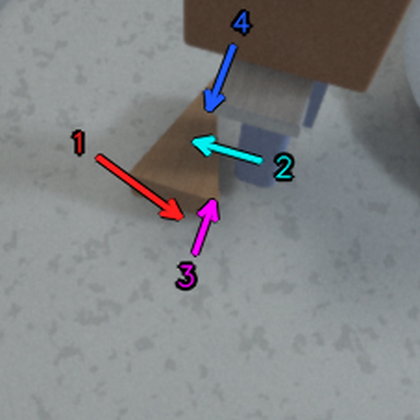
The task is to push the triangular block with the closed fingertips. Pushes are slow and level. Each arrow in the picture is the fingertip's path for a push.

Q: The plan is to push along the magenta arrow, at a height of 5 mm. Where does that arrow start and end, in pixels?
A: From (195, 252) to (212, 202)

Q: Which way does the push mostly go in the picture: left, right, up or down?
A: up

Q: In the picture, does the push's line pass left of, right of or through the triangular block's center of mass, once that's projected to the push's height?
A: Right of it

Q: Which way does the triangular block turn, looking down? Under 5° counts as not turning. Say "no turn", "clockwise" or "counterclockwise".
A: counterclockwise
